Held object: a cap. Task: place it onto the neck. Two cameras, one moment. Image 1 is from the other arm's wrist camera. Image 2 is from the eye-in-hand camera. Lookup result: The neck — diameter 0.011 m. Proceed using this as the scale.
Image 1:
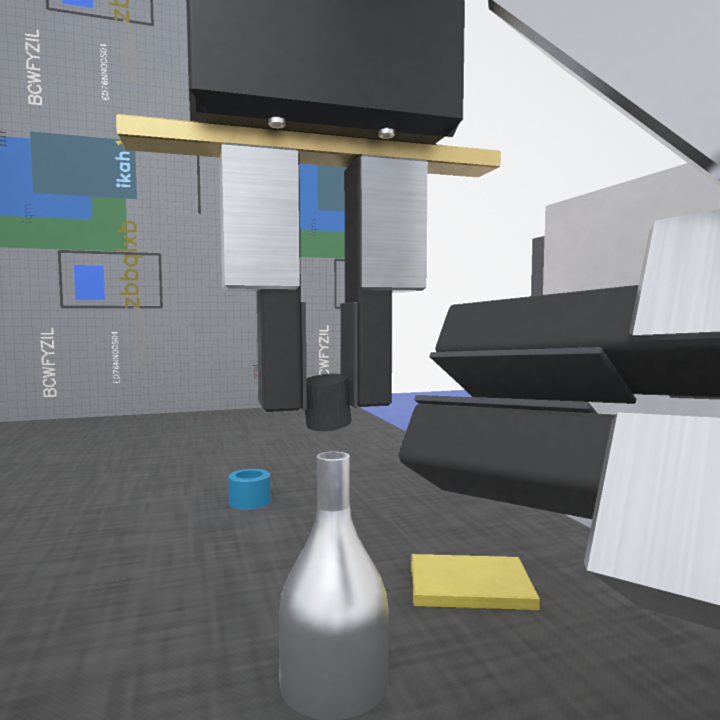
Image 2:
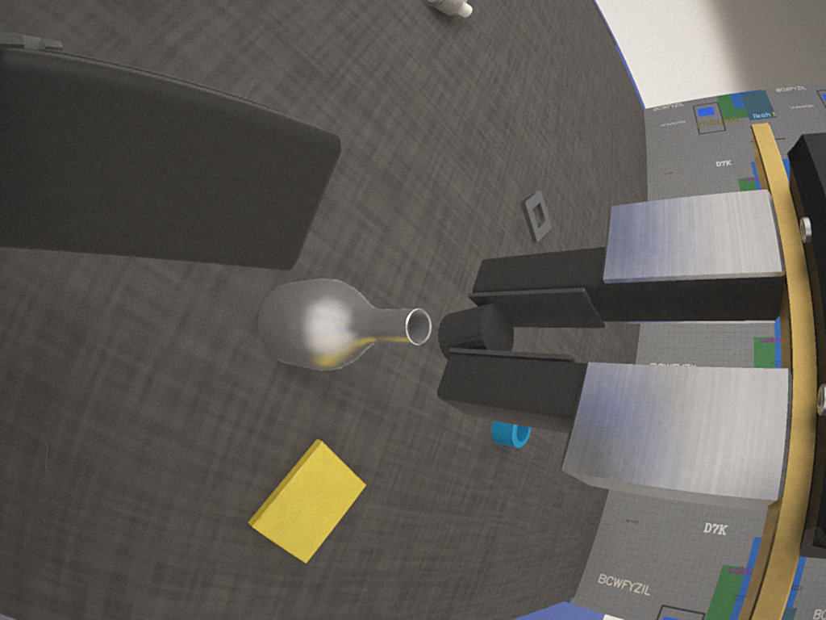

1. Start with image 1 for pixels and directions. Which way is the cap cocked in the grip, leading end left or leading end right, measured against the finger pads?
Right

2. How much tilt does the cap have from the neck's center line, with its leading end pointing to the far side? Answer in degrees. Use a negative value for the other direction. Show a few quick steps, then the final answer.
If it were straight, the cap would be seen about 79° from end-on
It's seen about 71° from end-on
Its tail end leans 79 - 71 = 8° to the near side, so its leading end points to the far side
So: 8

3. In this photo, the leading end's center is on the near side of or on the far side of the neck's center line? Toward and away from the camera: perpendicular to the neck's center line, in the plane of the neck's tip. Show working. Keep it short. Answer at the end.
Image 1: leading end at (329, 423), neck at (333, 455)
Image 2: leading end at (456, 338), neck at (419, 326)
Let g be the gap along the axis, d the offset away from image 1's camera, and s the offset to the right in image 1
s ≈ -1.3 mm
In image 1 it looks 10.9 mm out along the axis: 0.97 g + 0.26 d = 10.9
In image 2 it looks 3.3 mm across the axis (down is positive): 0.65 d + 0.76 s = 3.3
Solving: g = 9.5 mm, d = 6.6 mm
So: Far side
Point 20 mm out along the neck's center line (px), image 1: (332, 395)
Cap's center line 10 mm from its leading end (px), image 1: (325, 395)
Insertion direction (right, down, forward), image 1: [0.00, 1.00, 0.08]
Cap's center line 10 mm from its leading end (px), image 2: (482, 333)
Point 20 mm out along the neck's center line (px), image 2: (472, 327)
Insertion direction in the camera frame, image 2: [-0.70, 0.01, 0.71]
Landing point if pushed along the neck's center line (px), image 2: (432, 337)
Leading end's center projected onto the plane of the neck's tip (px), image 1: (329, 450)

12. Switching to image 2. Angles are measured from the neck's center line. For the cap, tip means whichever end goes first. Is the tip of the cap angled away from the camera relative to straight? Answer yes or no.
yes

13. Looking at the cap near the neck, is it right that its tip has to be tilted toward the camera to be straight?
Yes
